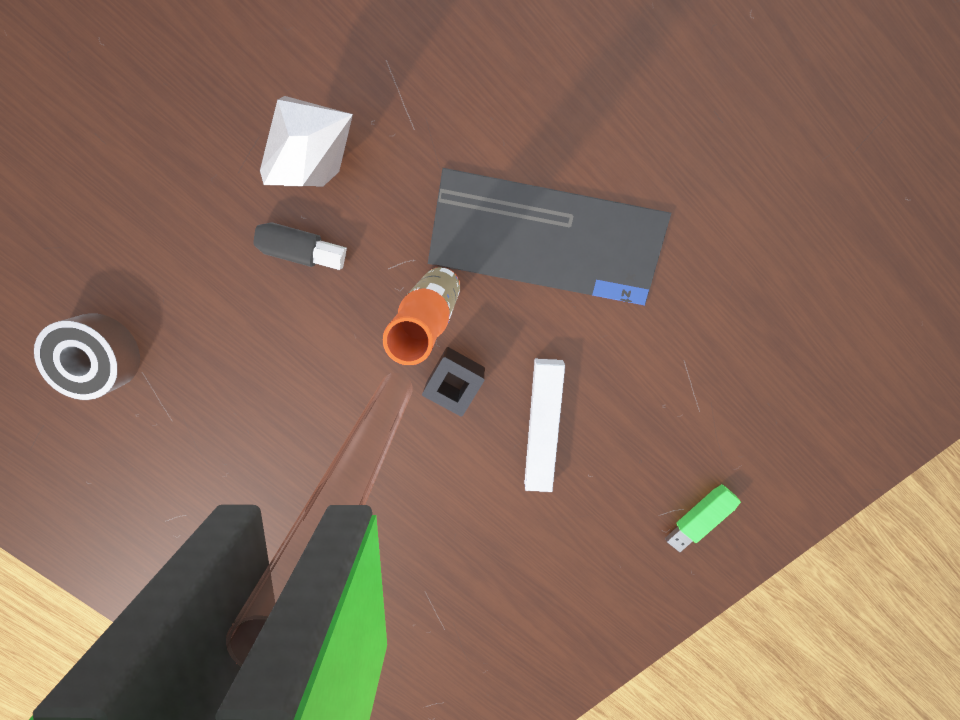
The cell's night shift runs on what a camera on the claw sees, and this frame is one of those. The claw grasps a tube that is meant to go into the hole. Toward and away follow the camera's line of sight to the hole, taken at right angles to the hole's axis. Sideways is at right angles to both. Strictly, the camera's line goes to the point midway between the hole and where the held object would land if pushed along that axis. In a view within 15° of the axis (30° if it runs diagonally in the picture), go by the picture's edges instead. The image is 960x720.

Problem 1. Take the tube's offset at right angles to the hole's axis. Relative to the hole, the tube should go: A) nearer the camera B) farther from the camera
A
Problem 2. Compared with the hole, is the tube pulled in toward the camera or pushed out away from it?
Pushed out
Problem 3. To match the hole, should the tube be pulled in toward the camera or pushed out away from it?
Pulled in
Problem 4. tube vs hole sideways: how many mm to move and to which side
4 mm, left
